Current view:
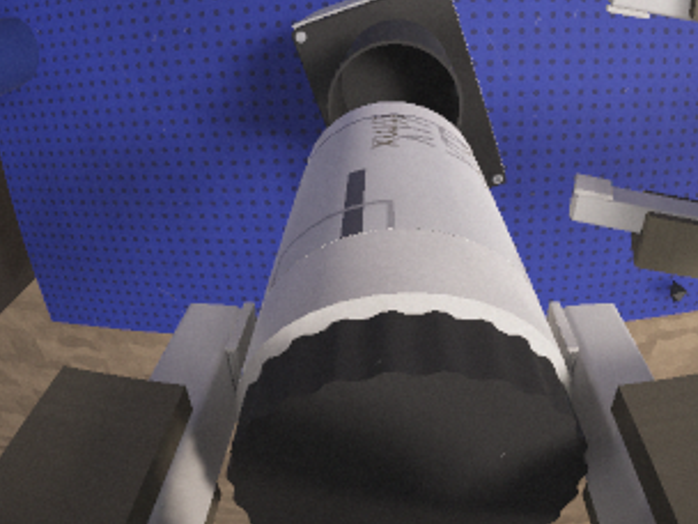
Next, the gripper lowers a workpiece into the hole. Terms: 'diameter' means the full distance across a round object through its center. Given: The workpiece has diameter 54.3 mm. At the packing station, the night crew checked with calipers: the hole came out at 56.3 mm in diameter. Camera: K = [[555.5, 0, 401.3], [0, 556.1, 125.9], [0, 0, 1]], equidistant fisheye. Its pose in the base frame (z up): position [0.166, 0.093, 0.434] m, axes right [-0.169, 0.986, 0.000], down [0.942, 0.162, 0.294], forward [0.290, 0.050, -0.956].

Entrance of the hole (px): (395, 107)
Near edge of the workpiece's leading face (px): (394, 106)
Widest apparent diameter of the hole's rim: 129 px
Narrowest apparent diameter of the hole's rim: 124 px
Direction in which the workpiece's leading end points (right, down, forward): [-0.04, -0.30, 0.95]
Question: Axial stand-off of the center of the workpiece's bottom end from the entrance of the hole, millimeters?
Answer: Hard to tell at this size: about 51 to 76 mm. A closer look would settle it.
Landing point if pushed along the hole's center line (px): (394, 119)
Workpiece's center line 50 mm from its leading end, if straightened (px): (387, 266)
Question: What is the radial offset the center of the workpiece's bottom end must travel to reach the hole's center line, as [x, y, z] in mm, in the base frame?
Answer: [-5.3, -0.5, 0.0]
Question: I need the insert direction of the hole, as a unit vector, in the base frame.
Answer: [0.00, 0.00, -1.00]
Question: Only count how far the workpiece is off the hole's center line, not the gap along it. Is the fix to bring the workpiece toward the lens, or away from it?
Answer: Toward the lens, 5.4 mm.
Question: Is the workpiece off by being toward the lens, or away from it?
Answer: Away from the lens, 5.4 mm.
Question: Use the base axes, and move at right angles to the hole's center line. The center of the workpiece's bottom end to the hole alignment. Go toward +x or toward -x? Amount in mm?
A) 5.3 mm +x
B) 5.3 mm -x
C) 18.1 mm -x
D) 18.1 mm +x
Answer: B
